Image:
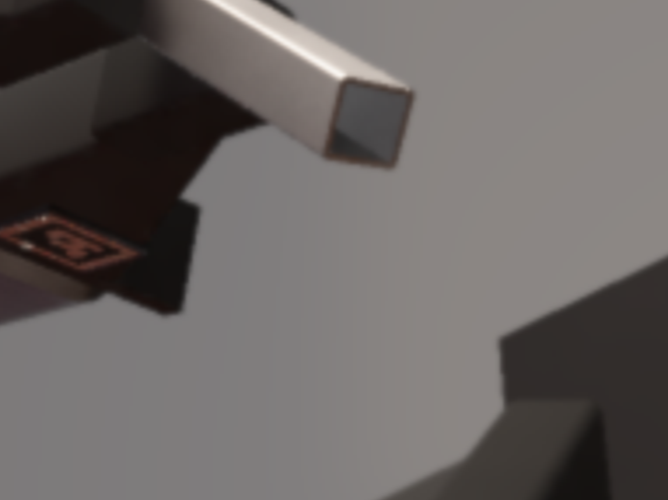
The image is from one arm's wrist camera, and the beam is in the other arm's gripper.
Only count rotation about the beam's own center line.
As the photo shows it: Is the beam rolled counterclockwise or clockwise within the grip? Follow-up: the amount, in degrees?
Counterclockwise, 19.0°
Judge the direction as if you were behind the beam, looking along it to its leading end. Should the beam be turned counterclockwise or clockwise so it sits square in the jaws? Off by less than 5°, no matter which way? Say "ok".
Counterclockwise
